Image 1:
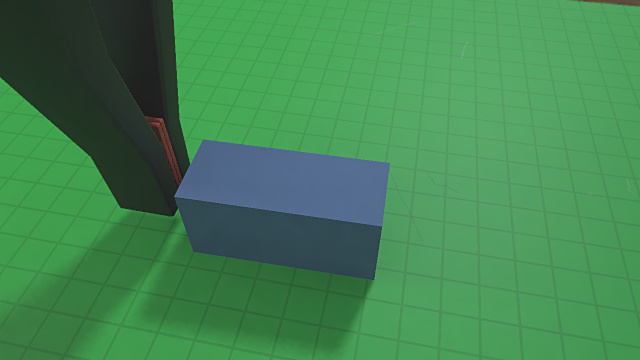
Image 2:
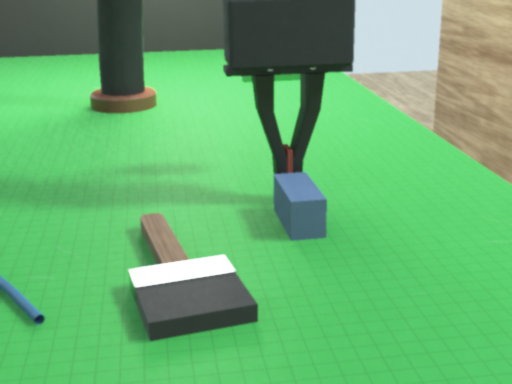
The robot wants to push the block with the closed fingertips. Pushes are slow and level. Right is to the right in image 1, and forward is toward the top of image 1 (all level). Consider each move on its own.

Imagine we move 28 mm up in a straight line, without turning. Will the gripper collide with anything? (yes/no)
no

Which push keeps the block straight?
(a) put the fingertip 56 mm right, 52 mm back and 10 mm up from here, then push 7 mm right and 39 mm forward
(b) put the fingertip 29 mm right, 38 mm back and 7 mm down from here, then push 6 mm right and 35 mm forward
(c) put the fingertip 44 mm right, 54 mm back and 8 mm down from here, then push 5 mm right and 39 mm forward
(c)

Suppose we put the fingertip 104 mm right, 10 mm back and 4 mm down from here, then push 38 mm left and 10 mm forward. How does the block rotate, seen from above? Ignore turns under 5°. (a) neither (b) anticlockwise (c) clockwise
b
